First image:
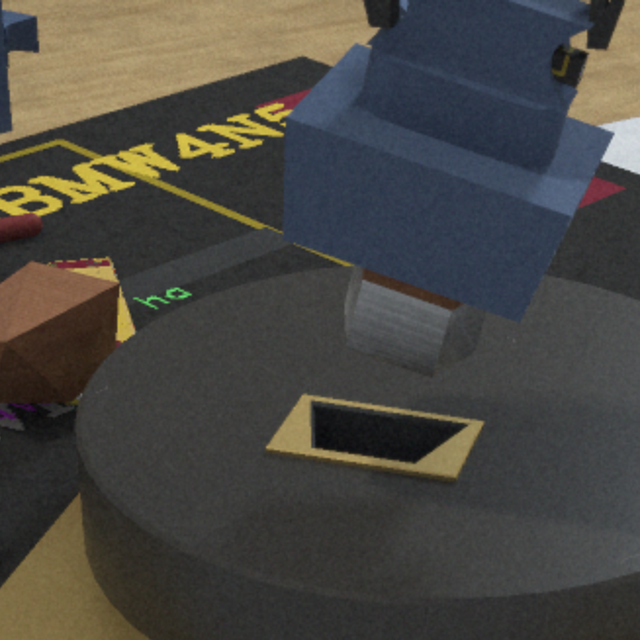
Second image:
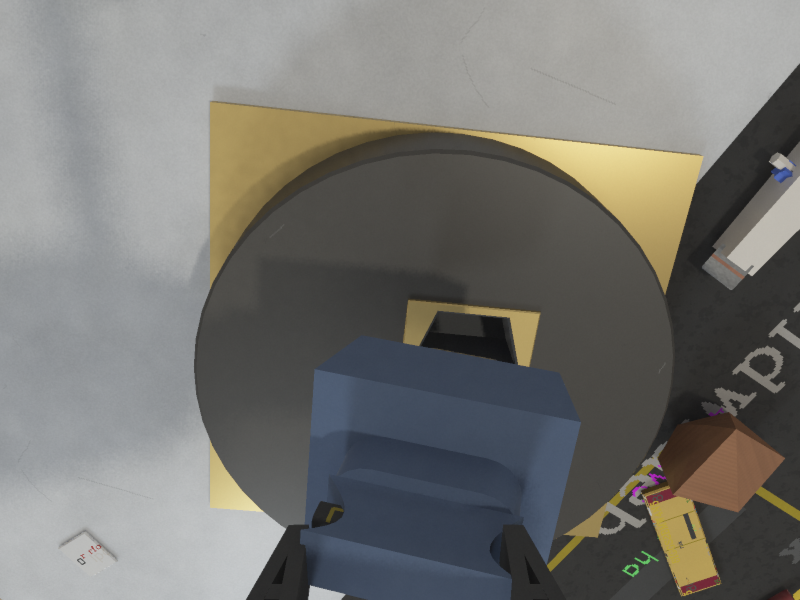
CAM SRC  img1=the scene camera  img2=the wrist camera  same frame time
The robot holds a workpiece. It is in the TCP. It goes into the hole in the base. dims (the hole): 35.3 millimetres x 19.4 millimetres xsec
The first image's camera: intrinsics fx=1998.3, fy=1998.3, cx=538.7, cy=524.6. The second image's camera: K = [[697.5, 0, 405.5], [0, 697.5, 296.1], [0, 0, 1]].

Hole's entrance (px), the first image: (376, 433)
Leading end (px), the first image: (398, 347)
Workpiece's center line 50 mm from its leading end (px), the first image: (454, 138)
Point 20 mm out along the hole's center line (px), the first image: (377, 352)
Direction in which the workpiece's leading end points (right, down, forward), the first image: [-0.26, 0.80, 0.54]
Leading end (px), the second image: (460, 376)
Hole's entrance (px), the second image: (469, 343)
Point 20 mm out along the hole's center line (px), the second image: (475, 373)
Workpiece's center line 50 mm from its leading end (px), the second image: (432, 477)
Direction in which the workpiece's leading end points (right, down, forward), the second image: [0.20, -0.36, 0.91]
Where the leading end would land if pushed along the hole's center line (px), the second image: (454, 343)
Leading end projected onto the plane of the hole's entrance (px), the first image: (397, 435)
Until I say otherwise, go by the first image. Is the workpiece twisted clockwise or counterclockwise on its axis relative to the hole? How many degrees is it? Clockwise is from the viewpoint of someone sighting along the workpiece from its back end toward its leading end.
0°
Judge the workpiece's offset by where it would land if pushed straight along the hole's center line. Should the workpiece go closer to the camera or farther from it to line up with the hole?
Farther
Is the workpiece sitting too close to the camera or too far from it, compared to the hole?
Too close
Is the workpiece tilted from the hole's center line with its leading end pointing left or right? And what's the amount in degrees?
Left, 12°
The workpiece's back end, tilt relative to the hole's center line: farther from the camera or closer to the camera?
Closer
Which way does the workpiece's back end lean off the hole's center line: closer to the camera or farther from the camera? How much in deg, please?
Closer, 4°
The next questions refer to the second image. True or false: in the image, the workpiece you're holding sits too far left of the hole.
True
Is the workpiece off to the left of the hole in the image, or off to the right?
It's off to the left.
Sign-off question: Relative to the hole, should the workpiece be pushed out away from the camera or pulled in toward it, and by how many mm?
Out away from the camera, 1 mm
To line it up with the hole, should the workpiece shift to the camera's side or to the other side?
the other side
